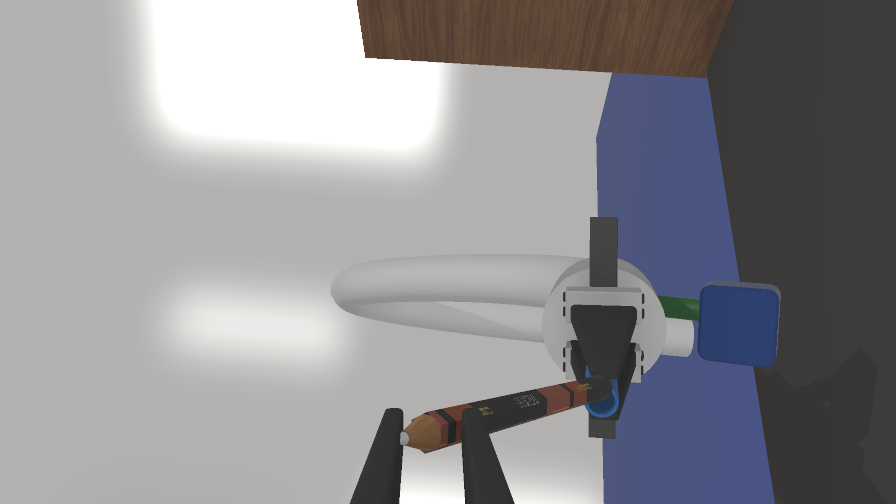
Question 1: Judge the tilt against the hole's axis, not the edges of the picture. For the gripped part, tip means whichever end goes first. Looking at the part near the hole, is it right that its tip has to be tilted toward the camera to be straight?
Yes
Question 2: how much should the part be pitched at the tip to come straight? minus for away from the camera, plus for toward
+11.5°
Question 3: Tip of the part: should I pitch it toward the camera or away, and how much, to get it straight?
Toward, 11.5°
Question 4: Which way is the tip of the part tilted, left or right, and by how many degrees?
Right, 18.5 degrees
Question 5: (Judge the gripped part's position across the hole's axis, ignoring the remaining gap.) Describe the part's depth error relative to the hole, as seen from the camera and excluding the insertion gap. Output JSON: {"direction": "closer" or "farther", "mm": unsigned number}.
{"direction": "closer", "mm": 7}
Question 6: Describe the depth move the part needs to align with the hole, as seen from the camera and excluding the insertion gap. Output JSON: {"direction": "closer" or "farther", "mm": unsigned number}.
{"direction": "farther", "mm": 7}
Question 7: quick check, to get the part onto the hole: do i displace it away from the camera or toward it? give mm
away from the camera, 7 mm
